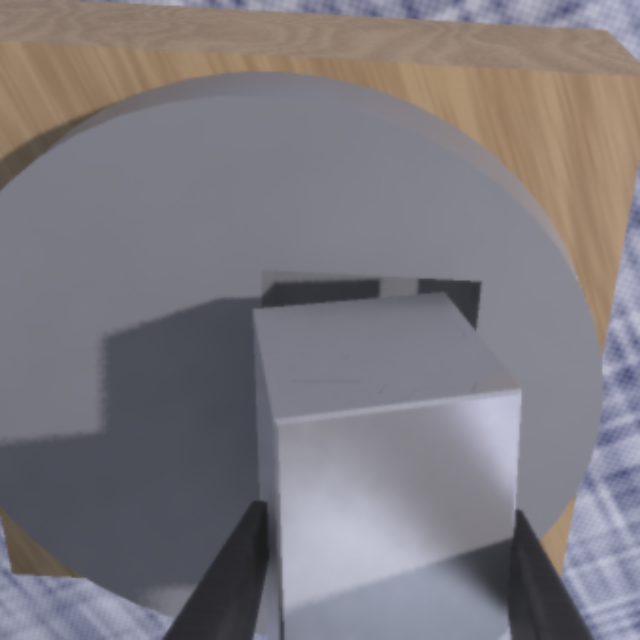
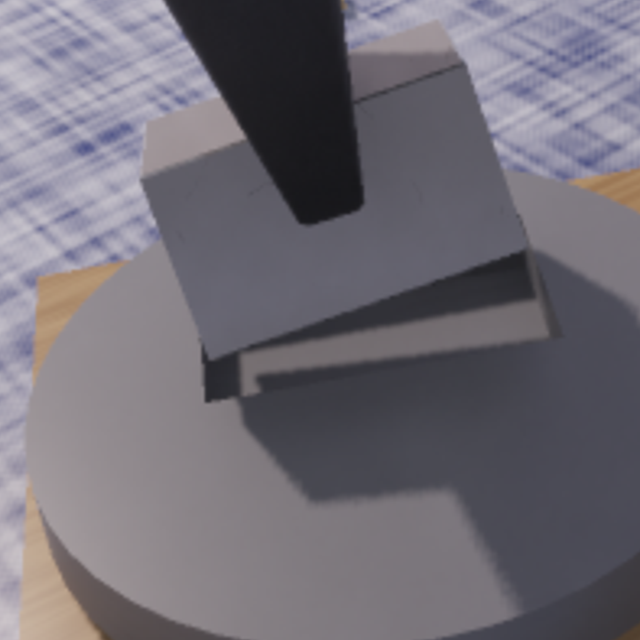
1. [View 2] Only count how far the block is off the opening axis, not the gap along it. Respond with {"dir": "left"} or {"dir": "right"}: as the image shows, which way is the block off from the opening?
{"dir": "left"}
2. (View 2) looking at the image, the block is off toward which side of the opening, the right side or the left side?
the left side
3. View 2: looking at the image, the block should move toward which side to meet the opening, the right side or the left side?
the right side
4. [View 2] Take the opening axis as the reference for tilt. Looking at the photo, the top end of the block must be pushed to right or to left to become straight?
right
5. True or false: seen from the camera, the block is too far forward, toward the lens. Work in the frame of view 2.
True
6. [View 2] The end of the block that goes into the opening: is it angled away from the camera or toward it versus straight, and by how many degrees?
Toward the camera, 15°
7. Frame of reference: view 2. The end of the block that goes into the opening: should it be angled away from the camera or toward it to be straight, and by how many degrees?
Away from the camera, 15°
